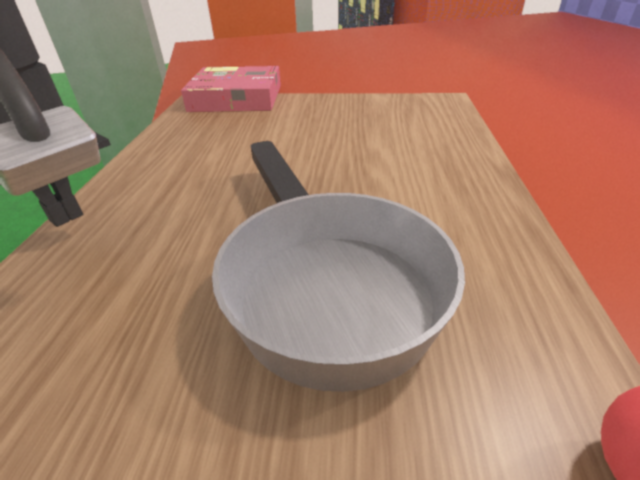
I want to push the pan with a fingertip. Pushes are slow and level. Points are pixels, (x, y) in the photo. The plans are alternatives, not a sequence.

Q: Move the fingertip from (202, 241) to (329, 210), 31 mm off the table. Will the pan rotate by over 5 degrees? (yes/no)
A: yes

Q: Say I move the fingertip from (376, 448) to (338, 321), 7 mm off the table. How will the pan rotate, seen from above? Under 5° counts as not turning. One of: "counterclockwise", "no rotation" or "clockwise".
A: no rotation

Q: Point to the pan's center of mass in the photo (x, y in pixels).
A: (331, 278)

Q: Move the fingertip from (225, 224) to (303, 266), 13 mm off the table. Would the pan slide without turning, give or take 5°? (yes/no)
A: yes

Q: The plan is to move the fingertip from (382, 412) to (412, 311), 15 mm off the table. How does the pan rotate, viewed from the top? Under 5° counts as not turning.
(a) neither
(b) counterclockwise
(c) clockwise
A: b

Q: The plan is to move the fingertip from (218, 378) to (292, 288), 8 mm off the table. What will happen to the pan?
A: It slides, and turns clockwise by about 10° (seen from above).

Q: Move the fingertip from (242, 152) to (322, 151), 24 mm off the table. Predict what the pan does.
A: It slides, and turns clockwise by about 20° (seen from above).

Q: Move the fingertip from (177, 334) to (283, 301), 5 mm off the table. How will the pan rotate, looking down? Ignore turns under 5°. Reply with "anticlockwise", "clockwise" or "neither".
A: neither

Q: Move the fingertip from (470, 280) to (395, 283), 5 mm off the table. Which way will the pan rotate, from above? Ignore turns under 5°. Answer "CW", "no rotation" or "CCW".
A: no rotation
